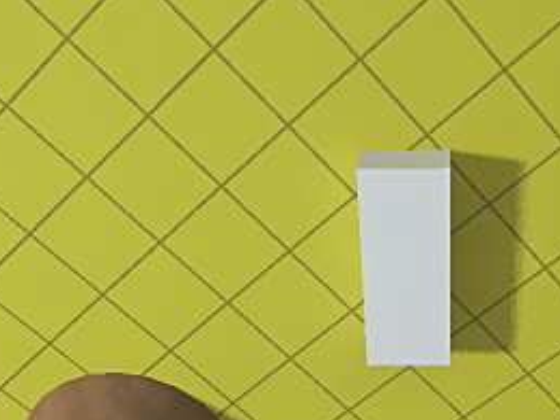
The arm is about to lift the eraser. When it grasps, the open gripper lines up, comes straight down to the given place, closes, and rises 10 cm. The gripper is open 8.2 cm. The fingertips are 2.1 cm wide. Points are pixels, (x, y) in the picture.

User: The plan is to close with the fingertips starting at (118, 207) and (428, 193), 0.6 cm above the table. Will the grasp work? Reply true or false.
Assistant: false
